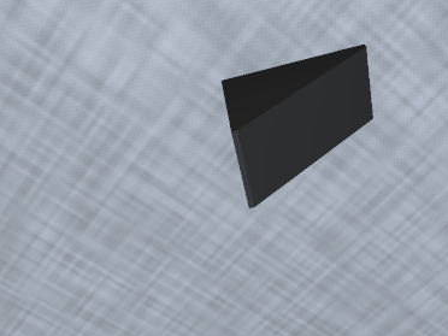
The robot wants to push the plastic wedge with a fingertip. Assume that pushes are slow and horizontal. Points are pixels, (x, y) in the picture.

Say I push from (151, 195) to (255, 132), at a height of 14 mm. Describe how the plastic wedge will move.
It slides along with almost no turn.
